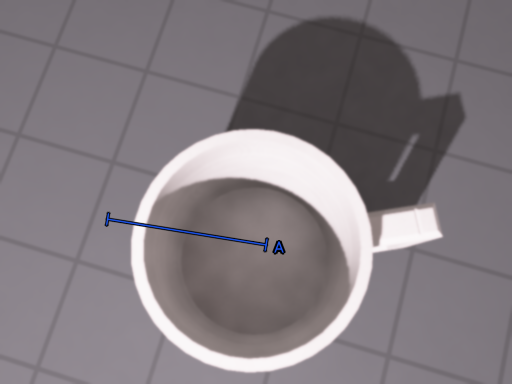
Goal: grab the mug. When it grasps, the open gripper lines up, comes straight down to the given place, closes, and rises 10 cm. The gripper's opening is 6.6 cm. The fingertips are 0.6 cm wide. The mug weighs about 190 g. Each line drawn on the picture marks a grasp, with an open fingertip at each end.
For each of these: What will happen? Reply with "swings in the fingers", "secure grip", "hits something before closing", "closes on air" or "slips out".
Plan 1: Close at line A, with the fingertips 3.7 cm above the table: secure grip
